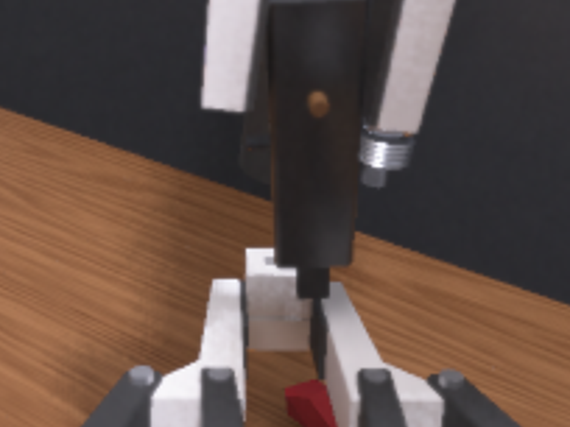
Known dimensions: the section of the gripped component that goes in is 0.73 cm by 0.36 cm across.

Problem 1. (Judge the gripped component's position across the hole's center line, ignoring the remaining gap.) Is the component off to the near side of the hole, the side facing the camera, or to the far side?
near
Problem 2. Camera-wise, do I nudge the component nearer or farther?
farther
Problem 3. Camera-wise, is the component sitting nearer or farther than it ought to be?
nearer
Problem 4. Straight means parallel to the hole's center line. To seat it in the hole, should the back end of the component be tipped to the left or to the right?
right
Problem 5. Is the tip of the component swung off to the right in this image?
Yes.
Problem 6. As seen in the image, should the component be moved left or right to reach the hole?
Left
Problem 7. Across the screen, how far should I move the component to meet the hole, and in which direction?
9 mm to the left
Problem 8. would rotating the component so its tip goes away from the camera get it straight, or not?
no
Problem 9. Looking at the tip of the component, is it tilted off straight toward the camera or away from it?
Away
